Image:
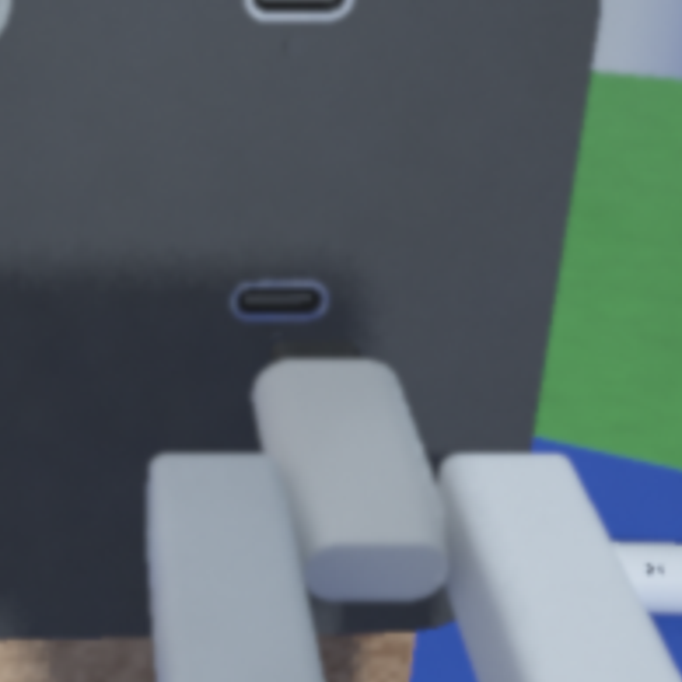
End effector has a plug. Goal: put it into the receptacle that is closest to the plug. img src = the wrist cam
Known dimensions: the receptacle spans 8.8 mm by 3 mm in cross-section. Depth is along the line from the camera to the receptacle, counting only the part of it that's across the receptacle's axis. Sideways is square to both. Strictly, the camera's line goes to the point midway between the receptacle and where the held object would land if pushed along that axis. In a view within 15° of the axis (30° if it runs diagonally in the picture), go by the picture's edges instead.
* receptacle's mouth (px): (279, 300)
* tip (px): (314, 350)
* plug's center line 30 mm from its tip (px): (368, 545)
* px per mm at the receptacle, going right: 10.2
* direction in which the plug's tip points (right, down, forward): [0.00, -0.58, 0.82]
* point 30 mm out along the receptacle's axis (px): (339, 423)
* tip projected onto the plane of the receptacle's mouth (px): (299, 322)
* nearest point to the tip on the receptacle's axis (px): (292, 328)
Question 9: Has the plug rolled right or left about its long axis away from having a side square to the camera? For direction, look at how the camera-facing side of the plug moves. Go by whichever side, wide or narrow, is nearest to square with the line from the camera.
right
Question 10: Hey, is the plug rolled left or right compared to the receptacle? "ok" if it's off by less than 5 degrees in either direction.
ok
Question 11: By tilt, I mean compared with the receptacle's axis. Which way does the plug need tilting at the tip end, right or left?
Left
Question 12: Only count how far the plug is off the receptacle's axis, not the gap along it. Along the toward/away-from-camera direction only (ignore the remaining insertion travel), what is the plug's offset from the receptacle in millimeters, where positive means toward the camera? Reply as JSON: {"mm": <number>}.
{"mm": -3.1}
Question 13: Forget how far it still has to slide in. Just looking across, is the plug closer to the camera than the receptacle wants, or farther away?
farther away
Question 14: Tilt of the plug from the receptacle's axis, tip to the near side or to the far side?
near side
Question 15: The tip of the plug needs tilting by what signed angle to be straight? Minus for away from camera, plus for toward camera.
-7°
